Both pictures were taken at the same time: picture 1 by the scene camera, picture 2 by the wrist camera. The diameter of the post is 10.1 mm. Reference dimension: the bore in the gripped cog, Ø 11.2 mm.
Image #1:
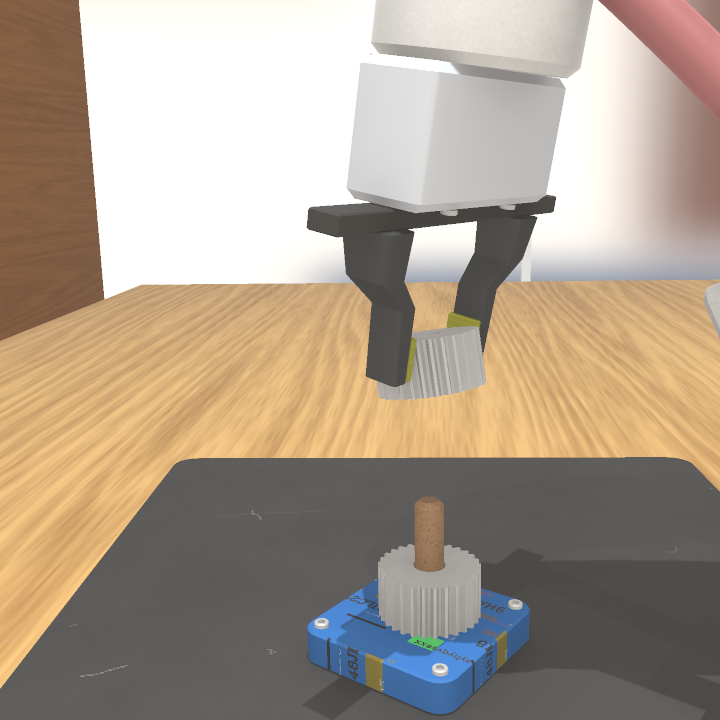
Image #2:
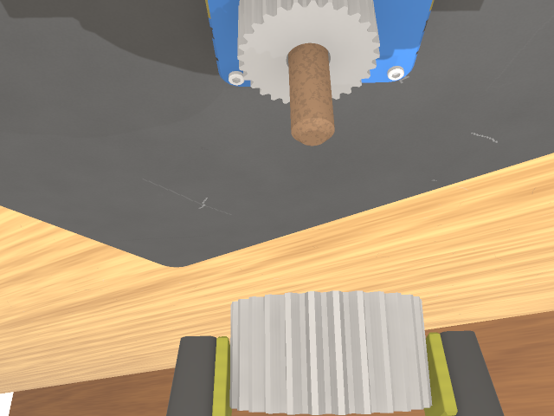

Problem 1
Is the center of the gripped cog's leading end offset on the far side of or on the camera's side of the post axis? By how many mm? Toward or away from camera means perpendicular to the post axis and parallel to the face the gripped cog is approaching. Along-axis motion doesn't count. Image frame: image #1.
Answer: 0.8 mm to the camera's side
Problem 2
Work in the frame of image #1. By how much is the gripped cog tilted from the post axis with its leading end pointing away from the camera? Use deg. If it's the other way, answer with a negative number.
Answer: -5.8
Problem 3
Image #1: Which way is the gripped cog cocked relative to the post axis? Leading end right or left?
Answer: right
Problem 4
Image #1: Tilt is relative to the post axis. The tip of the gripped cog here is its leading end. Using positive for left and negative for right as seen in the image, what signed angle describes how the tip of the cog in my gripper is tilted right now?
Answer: -8.1°
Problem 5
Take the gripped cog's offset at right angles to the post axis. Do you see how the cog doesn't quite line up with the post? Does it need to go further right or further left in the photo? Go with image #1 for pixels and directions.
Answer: It needs to go further left.
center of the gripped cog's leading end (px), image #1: [432, 388]
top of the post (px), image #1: [429, 499]
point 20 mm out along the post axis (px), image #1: [429, 443]
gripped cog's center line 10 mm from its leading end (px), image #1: [427, 359]
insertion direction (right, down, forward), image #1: [0.02, 0.98, 0.22]
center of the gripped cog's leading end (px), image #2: [324, 303]
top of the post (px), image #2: [313, 138]
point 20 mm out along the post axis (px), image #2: [318, 216]
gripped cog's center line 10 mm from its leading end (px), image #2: [327, 358]
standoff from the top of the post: 39.1 mm
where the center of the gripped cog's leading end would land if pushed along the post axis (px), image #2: [313, 134]
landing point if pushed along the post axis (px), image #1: [432, 500]
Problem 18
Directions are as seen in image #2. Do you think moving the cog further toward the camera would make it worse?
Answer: Yes
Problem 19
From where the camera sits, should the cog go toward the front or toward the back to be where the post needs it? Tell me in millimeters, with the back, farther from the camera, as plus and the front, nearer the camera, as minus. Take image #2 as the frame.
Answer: +1.3 mm
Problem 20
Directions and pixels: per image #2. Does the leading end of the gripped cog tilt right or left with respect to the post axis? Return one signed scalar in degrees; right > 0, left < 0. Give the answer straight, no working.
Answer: 1.3
